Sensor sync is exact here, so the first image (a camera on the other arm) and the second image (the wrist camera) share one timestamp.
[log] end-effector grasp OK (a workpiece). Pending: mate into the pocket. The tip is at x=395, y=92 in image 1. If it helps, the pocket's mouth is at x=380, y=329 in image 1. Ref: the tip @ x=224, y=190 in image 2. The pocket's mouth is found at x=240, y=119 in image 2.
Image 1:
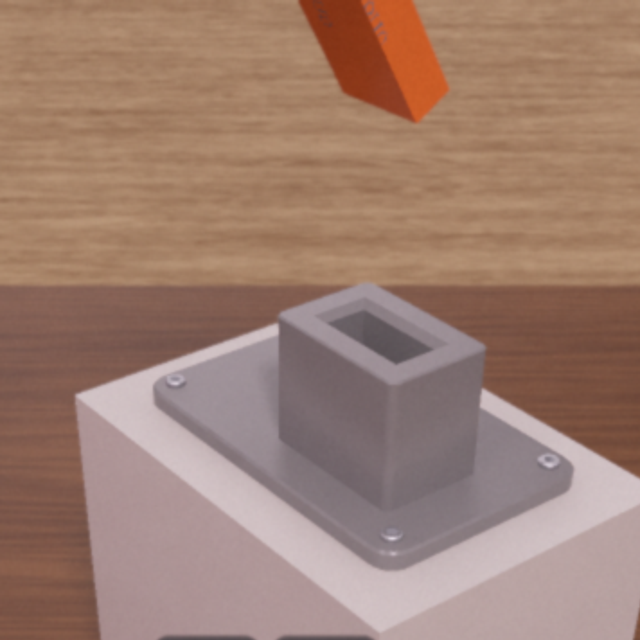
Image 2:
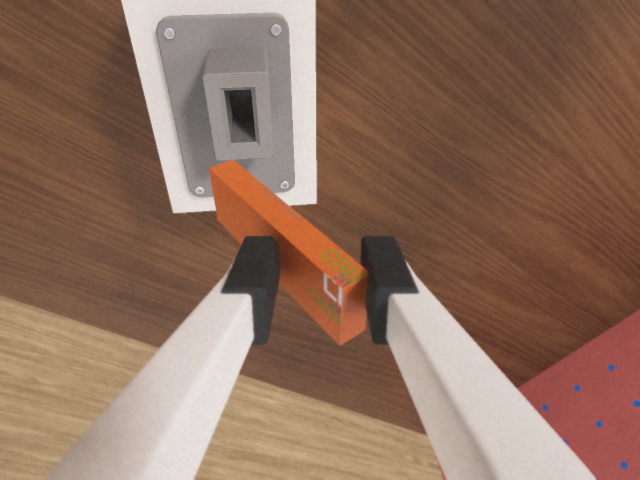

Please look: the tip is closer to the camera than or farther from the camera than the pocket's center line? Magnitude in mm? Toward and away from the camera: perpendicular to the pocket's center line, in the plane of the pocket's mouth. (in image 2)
5.2 mm farther
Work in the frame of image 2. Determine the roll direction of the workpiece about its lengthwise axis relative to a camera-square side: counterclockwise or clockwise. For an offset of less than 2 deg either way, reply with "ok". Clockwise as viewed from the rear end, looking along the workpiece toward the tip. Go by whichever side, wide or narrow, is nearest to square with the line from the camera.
clockwise
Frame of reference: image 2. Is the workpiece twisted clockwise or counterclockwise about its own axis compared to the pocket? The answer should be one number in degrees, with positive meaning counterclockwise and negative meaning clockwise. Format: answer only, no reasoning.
0
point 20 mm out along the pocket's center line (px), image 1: x=384, y=232
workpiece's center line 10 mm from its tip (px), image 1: x=375, y=48
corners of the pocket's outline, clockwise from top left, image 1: x=324, y=316, x=364, y=302, x=437, y=343, x=397, y=358
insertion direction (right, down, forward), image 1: [0.01, 0.77, 0.64]
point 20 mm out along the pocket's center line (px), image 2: x=239, y=143
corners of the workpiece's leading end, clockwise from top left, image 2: x=208, y=167, x=232, y=159, x=239, y=210, x=217, y=220
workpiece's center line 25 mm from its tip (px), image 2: x=265, y=228
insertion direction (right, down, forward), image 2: [-0.11, -0.63, 0.77]
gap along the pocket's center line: 43.7 mm
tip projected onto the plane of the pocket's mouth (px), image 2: x=229, y=130
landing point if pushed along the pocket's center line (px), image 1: x=385, y=314
